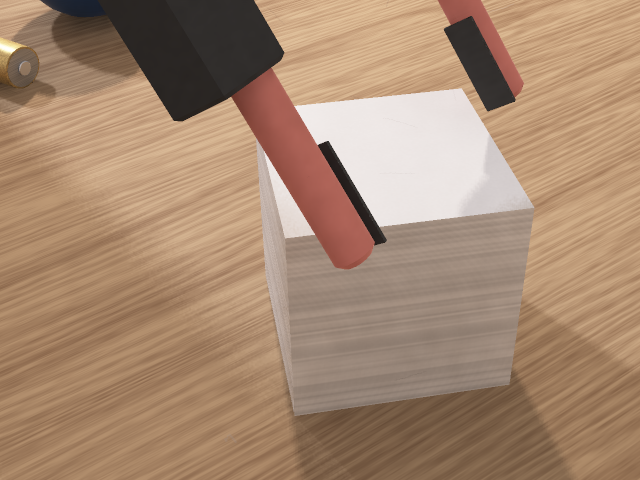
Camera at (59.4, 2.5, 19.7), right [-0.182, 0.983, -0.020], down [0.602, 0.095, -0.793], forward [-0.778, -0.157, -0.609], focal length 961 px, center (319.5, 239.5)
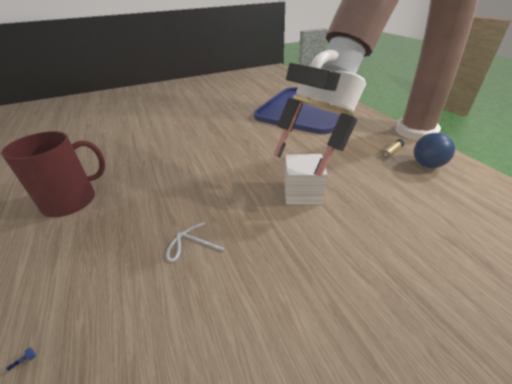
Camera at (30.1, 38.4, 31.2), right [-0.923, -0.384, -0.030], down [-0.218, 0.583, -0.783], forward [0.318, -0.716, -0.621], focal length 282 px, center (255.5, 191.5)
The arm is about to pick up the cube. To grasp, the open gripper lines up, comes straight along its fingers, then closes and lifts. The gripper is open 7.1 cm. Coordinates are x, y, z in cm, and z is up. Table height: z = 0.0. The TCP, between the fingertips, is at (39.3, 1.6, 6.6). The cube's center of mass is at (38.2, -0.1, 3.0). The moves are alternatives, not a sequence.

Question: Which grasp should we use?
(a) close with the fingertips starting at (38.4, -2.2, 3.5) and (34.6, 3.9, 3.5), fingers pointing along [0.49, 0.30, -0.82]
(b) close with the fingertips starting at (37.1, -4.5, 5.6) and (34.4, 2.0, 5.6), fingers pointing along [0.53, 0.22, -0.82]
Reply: (b)
